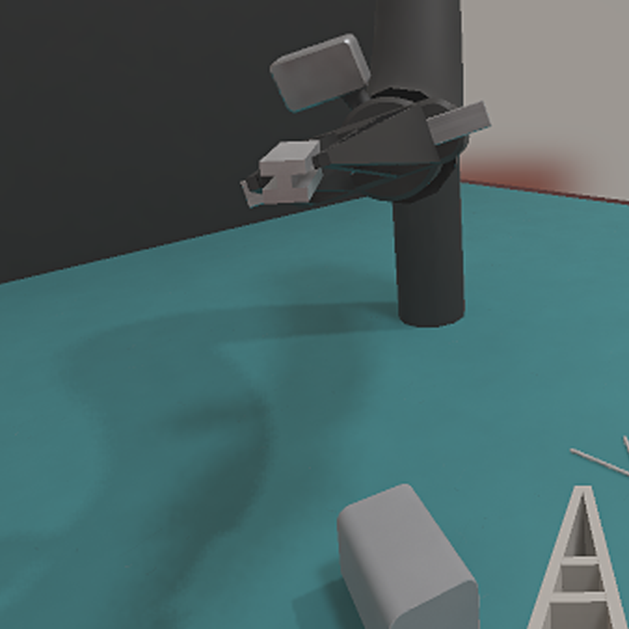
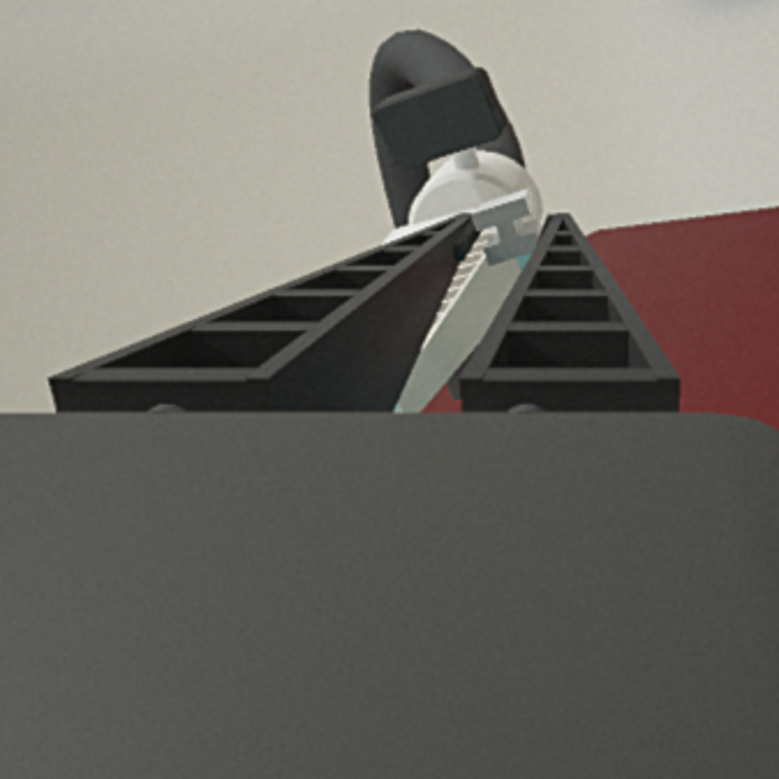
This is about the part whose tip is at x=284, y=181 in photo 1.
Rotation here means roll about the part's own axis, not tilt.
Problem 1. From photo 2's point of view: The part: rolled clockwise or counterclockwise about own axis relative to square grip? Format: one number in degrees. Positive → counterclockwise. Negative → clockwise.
17
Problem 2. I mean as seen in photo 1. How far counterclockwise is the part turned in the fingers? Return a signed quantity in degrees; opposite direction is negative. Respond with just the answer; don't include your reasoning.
-17
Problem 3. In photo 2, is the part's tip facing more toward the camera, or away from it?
Away
